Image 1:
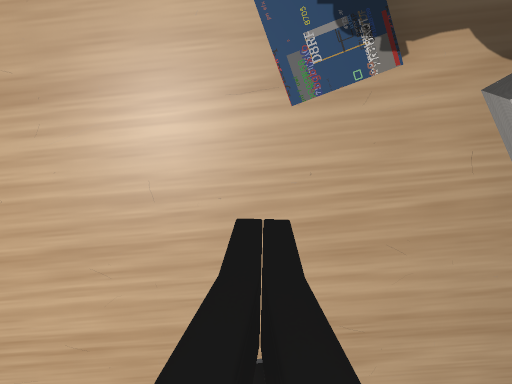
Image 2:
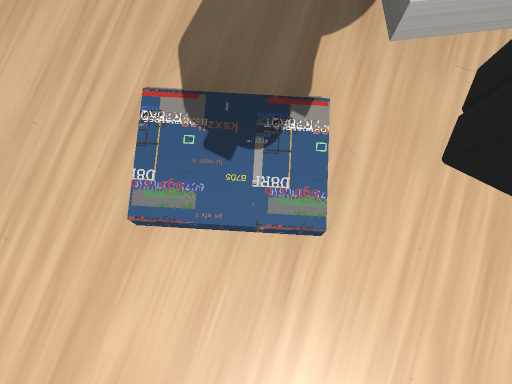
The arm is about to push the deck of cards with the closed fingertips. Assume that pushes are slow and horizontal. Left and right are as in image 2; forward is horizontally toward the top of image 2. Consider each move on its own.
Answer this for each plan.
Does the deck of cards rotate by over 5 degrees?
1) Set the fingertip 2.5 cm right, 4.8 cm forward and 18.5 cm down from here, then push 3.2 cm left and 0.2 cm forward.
No
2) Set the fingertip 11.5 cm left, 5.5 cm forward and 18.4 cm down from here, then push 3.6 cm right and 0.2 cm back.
No
